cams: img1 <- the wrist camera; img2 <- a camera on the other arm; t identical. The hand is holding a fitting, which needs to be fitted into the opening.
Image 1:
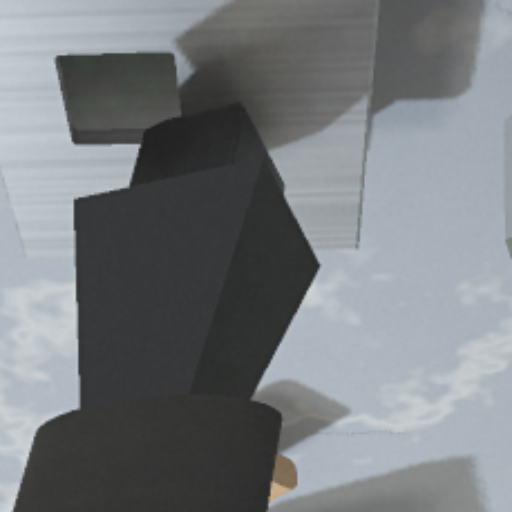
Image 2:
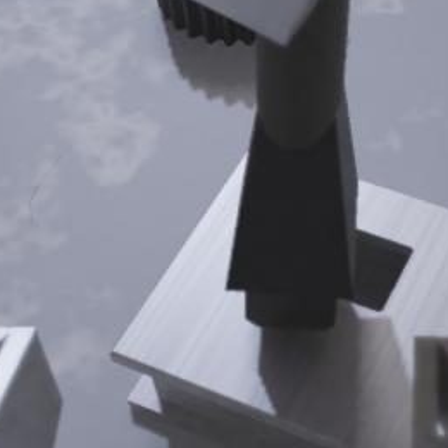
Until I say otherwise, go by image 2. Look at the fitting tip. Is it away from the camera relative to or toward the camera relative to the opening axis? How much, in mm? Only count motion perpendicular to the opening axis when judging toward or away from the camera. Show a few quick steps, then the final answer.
Image 2: tip at (292, 302), opening at (358, 266)
Image 1: tip at (219, 144), opening at (121, 100)
Let g be the gap along the axis, d the offset away from image 2's camera, and s the offset to the right in image 2
s ≈ -8.7 mm
In image 2 it looks -4.4 mm out along the axis: 0.59 g + 0.81 d + 0.04 s = -4.4
In image 1 it looks 9.9 mm across the axis (right is positive): -0.79 d - 0.61 s = 9.9
Solving: g = 1.1 mm, d = -5.8 mm
So: Toward, 5.8 mm

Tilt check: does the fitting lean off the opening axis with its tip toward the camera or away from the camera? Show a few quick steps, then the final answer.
If it were straight, the fitting would be seen about 34° from end-on
It's seen about 42° from end-on
Its back end leans 42 - 34 = 8° away from the camera, so its tip points toward the camera
So: Toward

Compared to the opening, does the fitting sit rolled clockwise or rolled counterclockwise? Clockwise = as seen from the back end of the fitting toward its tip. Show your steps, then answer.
Across its tip, its midline runs from (258, 300) to (327, 305)
Matched to the opening, that would run from (261, 291) to (324, 314)
So it's rolled about 22° counterclockwise
So: Counterclockwise

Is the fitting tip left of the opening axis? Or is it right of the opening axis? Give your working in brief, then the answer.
Tip at (292, 302), opening at (358, 266)
Gap along the axis ≈ 1.1 mm
Pushed straight in, it lands at (293, 307)
Its miss has a component of 68.0 px left
Scale that way ≈ 7.82 px/mm
Offset = 68.0 / 7.82 = 8.7 mm
So: Left
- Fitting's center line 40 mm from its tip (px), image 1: (140, 483)
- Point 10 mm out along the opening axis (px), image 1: (117, 176)
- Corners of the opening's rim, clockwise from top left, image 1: (53, 55), (174, 51), (183, 142), (72, 145)
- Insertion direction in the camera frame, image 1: [-0.02, -0.87, 0.49]
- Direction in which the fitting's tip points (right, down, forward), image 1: [0.15, -0.86, 0.49]
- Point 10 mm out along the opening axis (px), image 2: (357, 218)
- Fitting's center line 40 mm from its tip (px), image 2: (302, 29)
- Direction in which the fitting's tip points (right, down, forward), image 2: [-0.07, 0.69, 0.72]
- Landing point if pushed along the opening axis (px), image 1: (219, 136)
